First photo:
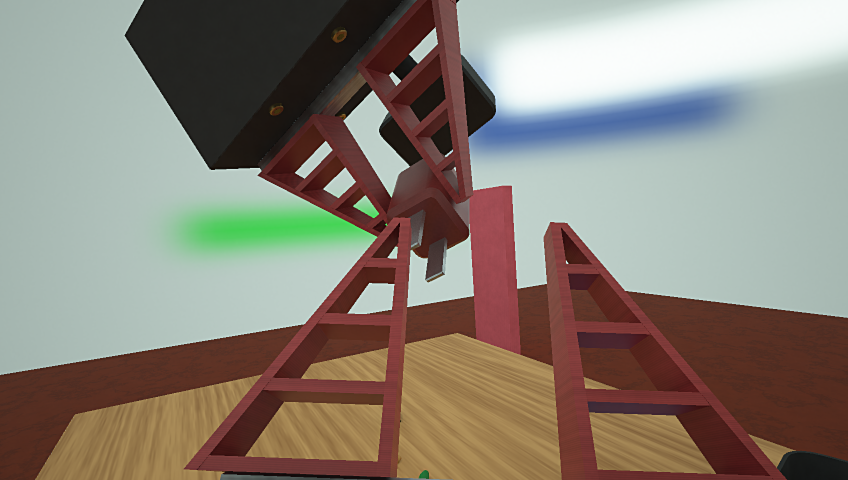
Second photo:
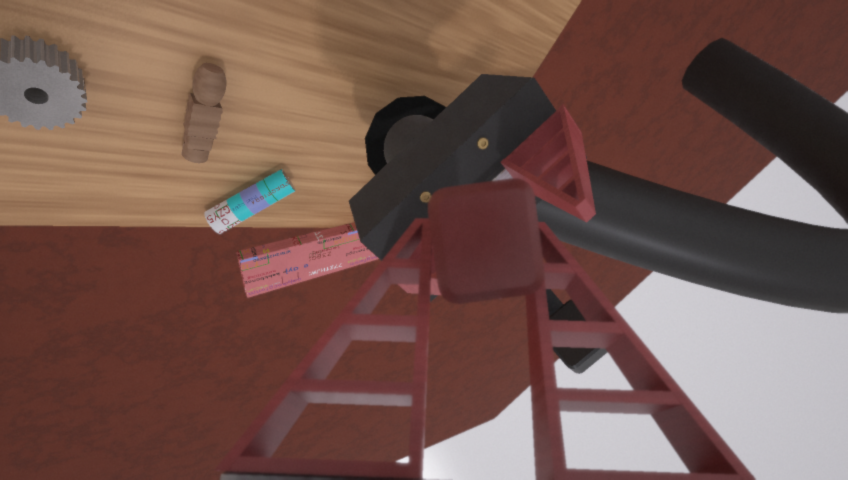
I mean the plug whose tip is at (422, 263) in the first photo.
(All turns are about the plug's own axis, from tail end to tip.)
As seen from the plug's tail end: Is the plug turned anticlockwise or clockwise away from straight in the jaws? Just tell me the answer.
Anticlockwise
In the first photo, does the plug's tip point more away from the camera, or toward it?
Toward
